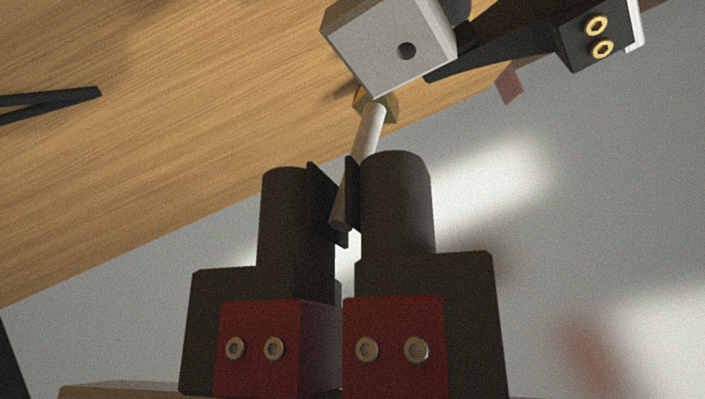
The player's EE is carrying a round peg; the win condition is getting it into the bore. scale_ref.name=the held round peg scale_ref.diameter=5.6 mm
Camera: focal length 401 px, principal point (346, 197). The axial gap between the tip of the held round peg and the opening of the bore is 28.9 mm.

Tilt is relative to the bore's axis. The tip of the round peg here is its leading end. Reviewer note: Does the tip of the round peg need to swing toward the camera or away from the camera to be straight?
The tip needs to swing 10° away from the camera.
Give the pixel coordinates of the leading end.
(375, 109)
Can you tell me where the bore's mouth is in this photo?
(406, 51)
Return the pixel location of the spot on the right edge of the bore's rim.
(416, 51)
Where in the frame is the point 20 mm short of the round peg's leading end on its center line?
(355, 173)
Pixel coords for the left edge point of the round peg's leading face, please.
(364, 107)
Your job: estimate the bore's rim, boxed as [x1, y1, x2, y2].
[396, 42, 416, 60]
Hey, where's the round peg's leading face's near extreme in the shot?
(375, 102)
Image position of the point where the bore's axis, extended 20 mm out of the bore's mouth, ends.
(404, 92)
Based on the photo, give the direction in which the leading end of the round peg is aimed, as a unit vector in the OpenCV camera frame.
[0.26, -0.85, 0.45]
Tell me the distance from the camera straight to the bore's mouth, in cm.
13.0 cm
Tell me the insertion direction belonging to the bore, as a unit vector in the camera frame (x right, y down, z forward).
[0.12, -0.78, 0.62]
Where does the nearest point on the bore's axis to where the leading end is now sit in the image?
(403, 113)
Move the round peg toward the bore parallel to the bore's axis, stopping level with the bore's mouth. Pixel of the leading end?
(382, 48)
